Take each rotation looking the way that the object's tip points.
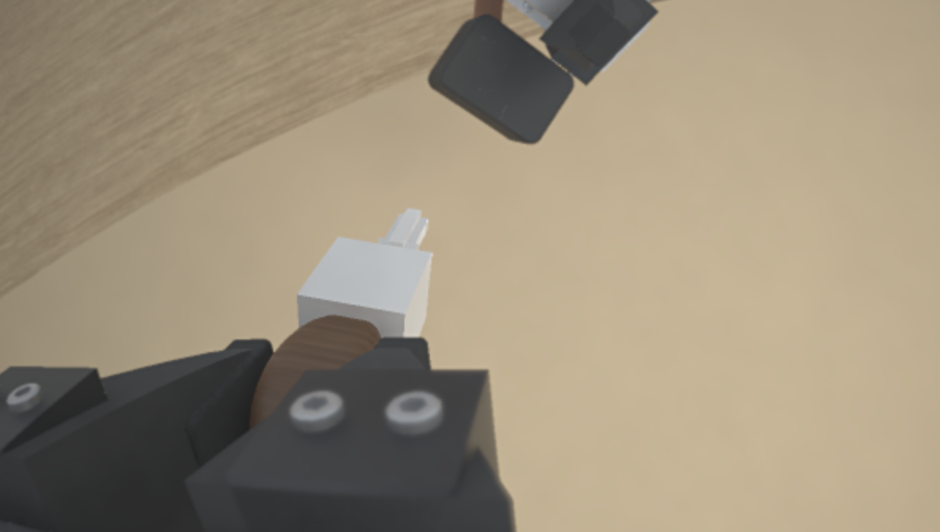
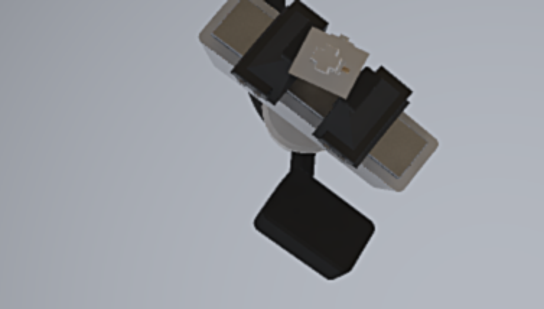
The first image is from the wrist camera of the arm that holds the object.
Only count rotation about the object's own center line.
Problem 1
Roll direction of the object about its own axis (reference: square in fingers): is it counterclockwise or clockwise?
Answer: Clockwise
